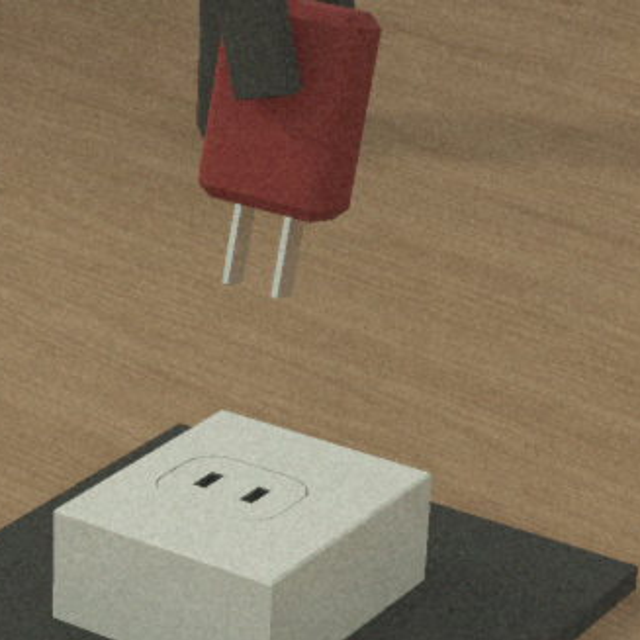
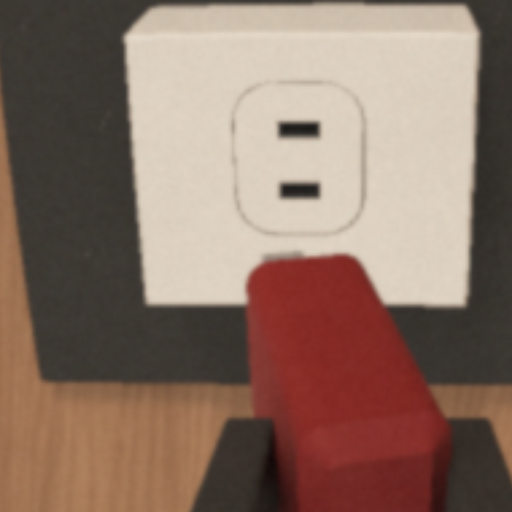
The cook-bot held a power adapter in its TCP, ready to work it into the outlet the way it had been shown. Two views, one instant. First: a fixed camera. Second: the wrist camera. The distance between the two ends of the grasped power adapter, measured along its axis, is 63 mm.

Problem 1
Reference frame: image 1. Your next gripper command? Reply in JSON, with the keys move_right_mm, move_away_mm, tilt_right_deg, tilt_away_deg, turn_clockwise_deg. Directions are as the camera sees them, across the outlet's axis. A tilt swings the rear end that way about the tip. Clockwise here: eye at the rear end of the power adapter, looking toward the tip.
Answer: {"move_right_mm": -3.7, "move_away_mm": 2.3, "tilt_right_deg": -7, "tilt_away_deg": -11, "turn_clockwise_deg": 0}

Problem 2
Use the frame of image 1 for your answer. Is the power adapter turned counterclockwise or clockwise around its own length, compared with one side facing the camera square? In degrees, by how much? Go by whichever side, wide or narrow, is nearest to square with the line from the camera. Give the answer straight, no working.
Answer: Clockwise, 30°

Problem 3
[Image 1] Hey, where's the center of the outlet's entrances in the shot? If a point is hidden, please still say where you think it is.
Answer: (231, 487)

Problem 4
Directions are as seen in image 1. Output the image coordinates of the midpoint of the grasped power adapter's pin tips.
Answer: (256, 290)

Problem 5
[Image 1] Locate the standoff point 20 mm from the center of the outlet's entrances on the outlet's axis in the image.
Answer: (234, 407)

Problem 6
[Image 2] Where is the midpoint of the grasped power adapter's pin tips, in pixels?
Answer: (283, 292)

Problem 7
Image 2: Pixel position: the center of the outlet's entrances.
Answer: (299, 160)

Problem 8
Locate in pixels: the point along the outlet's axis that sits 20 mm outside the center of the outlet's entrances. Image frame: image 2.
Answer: (293, 197)

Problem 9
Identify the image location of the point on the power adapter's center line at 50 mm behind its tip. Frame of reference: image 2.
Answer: (353, 483)

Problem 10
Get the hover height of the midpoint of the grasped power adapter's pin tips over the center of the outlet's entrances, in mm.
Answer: 49.5 mm

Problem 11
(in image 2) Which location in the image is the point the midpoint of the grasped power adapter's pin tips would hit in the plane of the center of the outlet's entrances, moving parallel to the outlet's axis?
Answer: (299, 181)

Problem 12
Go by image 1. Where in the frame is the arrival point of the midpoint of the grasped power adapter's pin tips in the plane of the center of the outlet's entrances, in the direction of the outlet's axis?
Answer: (247, 492)

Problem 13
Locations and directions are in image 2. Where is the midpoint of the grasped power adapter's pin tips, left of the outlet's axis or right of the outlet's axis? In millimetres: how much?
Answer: Right, 0.8 mm
